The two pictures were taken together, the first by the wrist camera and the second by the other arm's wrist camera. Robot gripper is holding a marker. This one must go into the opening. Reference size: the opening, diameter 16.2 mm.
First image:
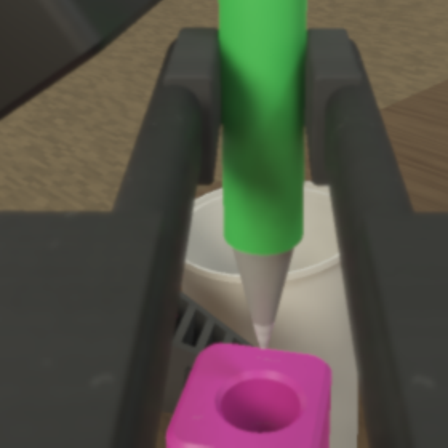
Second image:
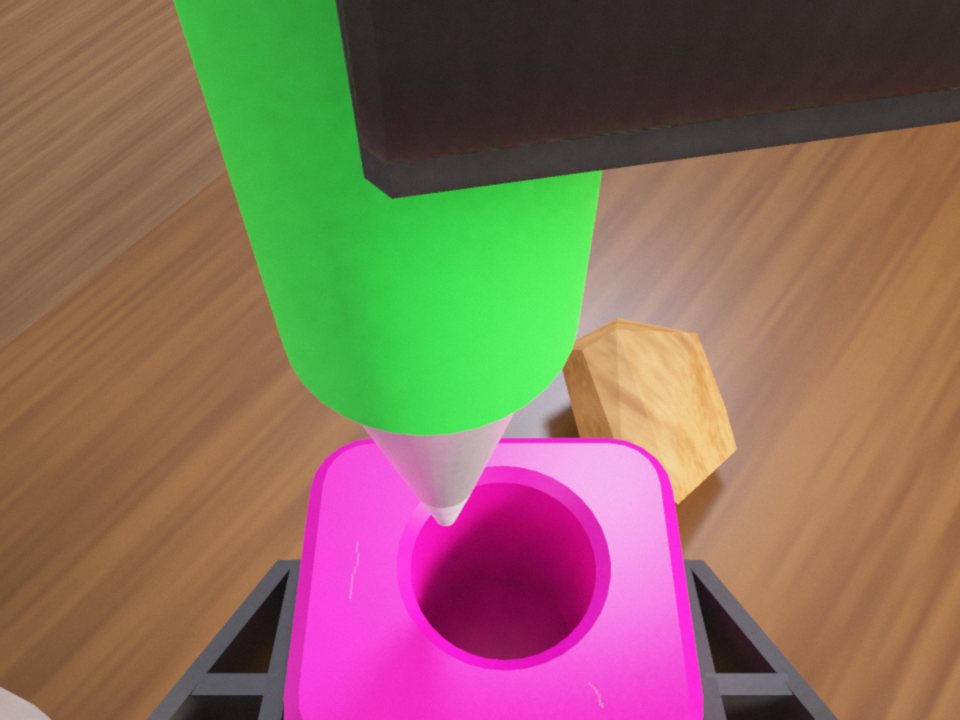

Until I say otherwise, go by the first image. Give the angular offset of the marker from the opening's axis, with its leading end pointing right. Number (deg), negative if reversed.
0
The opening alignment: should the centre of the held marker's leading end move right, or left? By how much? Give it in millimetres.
left, 1 mm
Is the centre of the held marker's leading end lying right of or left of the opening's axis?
right
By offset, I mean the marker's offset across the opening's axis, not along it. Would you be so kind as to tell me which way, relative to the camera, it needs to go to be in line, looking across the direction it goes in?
Toward the camera
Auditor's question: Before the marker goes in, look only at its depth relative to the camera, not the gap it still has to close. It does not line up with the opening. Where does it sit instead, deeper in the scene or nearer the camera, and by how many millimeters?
Deeper in the scene, 5 mm
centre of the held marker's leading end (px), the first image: [263, 346]
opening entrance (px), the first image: [260, 400]
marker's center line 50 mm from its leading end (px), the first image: [263, 116]
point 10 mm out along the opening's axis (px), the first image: [260, 358]
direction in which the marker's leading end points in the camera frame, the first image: [0.01, 0.95, 0.32]
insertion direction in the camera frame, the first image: [0.00, 0.95, 0.32]
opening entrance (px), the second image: [503, 560]
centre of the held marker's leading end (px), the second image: [445, 516]
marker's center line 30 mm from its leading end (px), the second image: [425, 251]
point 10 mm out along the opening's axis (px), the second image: [506, 509]
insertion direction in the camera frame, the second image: [0.00, 0.58, 0.81]
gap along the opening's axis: 9 mm
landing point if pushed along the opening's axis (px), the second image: [449, 563]
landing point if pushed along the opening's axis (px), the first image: [263, 384]
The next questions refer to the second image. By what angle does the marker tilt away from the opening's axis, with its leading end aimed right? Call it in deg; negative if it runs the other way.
0
